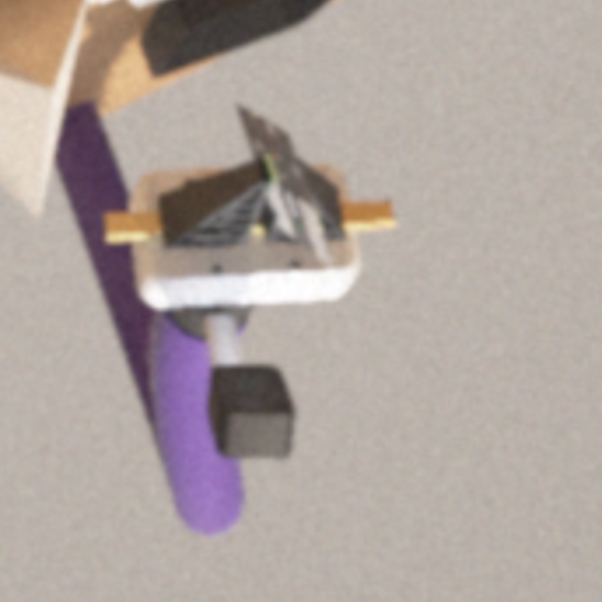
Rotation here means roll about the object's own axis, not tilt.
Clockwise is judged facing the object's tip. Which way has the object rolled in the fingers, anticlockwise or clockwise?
anticlockwise
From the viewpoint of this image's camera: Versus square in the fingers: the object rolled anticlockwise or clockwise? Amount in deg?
18° anticlockwise
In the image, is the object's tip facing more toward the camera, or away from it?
toward
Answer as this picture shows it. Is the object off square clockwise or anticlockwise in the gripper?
anticlockwise
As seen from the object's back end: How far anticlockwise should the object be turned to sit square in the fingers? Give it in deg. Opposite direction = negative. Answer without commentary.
18
